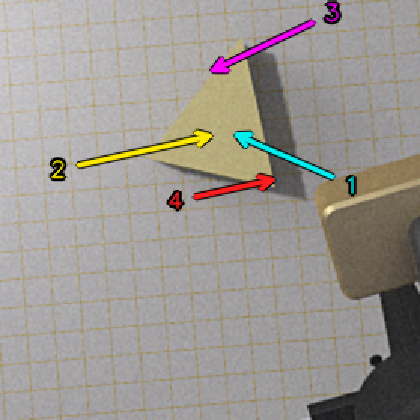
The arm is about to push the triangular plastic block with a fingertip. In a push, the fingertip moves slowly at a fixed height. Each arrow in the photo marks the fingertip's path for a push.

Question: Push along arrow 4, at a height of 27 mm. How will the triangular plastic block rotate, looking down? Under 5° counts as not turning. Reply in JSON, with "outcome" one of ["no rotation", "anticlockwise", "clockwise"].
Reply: {"outcome": "anticlockwise"}
